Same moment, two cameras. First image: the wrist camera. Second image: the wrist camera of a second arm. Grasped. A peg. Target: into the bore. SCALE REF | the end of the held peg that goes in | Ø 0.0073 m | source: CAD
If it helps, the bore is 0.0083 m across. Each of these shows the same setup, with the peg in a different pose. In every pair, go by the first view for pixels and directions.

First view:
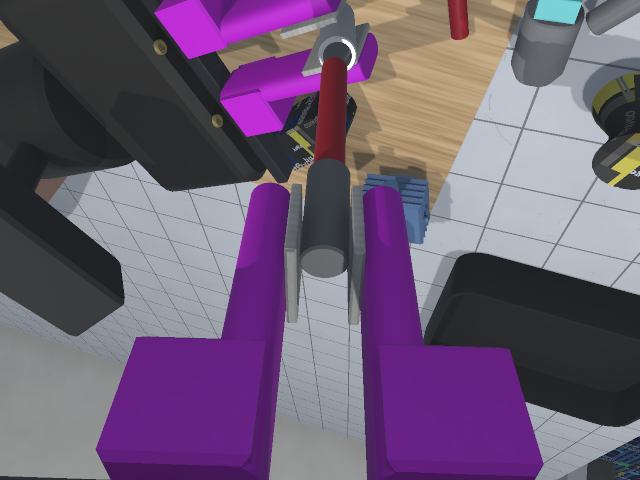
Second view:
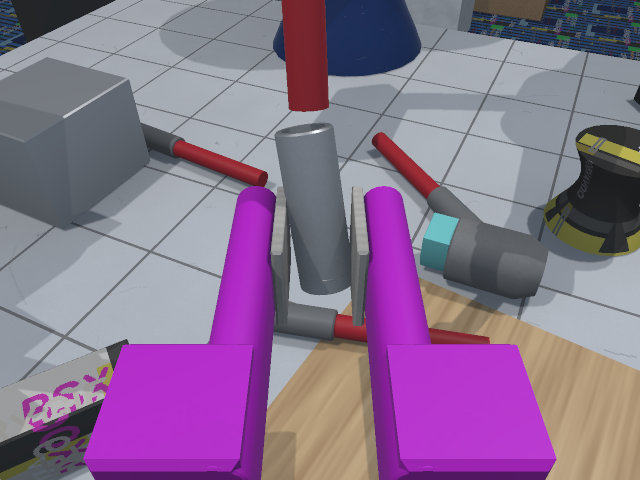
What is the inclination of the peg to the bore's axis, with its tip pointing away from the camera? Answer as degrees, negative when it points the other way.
-7
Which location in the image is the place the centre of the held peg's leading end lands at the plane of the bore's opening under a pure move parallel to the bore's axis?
(334, 63)
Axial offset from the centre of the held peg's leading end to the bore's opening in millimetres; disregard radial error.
4 mm

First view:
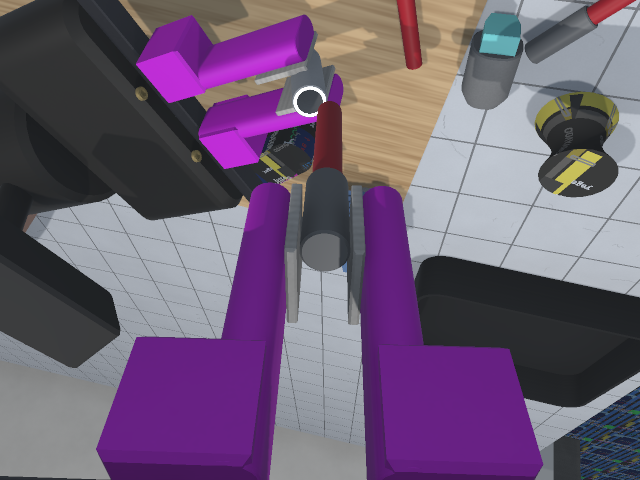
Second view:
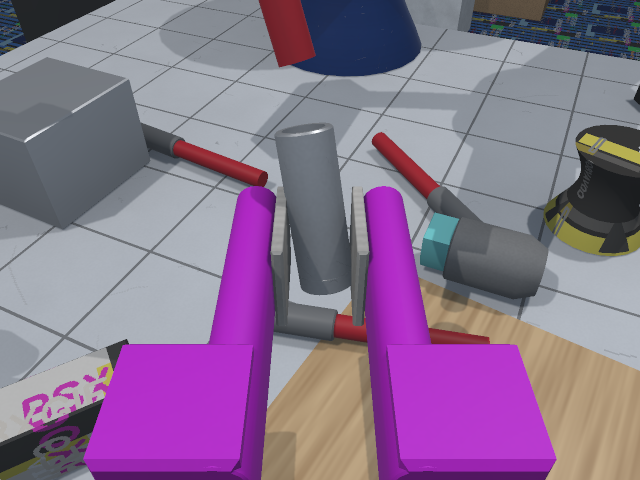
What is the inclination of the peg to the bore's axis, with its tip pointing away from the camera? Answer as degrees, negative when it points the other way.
7
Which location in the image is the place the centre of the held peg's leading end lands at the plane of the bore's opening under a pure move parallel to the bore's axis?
(326, 95)
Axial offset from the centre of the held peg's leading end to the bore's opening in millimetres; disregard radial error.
12 mm

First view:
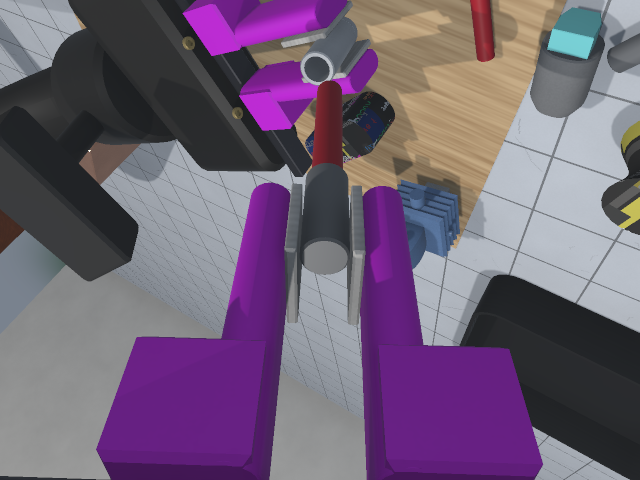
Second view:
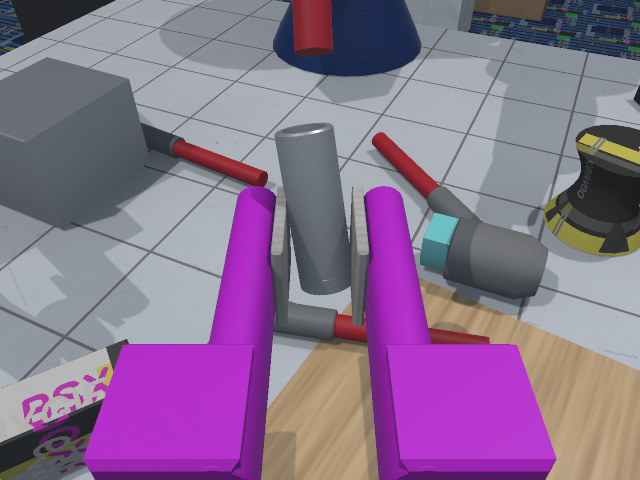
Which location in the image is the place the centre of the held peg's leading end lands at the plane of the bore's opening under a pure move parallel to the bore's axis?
(340, 73)
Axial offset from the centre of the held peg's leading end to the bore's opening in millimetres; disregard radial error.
13 mm

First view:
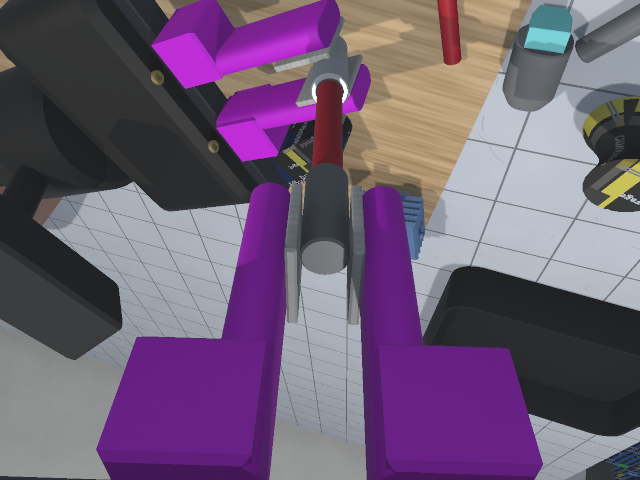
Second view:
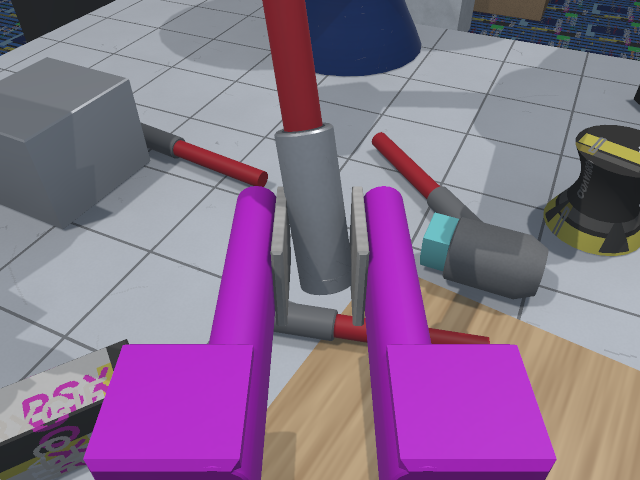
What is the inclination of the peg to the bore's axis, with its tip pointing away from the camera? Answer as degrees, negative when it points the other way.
0
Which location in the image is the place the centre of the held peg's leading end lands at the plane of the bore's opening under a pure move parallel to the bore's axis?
(329, 91)
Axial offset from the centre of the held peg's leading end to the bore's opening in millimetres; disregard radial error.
0 mm

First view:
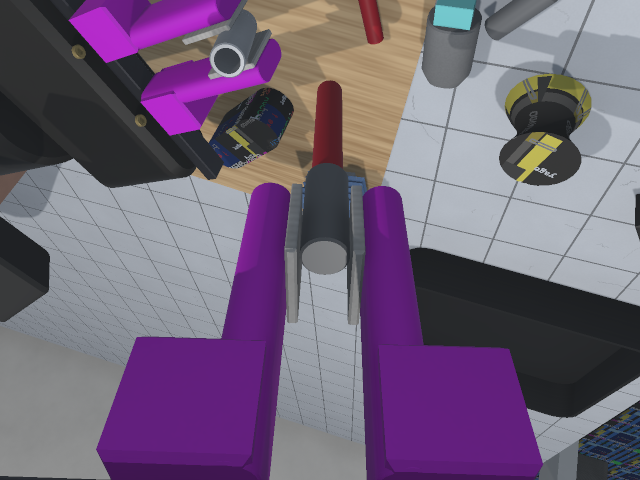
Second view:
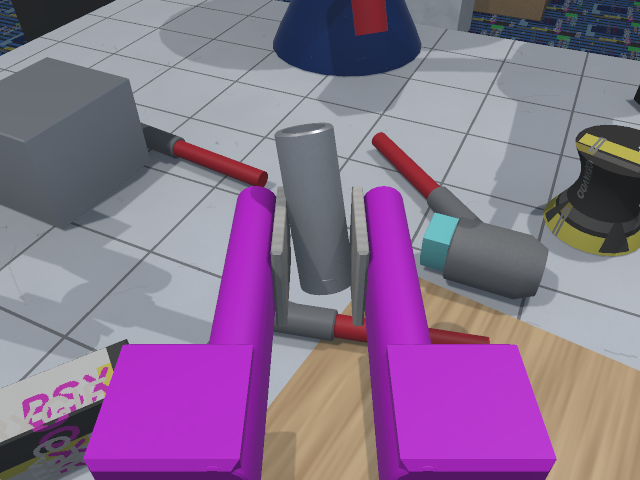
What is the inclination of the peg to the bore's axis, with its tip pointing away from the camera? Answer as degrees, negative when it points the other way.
0
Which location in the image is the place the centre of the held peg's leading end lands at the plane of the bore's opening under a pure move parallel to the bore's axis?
(330, 71)
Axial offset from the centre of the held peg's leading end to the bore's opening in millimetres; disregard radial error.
15 mm
